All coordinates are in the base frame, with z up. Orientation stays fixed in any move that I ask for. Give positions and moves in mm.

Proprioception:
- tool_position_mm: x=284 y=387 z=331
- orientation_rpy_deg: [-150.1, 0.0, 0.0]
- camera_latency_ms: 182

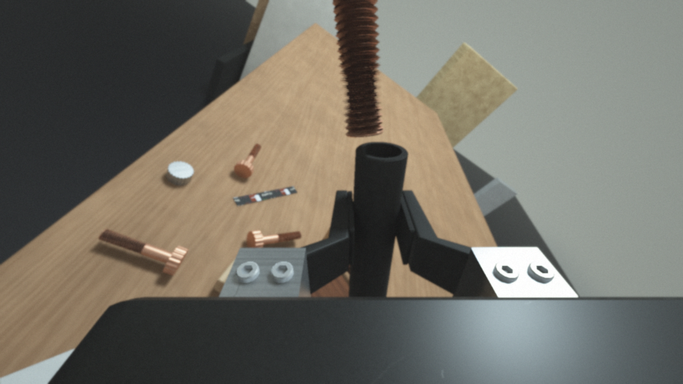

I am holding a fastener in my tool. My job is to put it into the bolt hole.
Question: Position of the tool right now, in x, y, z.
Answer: x=284 y=387 z=331

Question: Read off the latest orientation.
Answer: [-150.1, 0.0, 0.0]
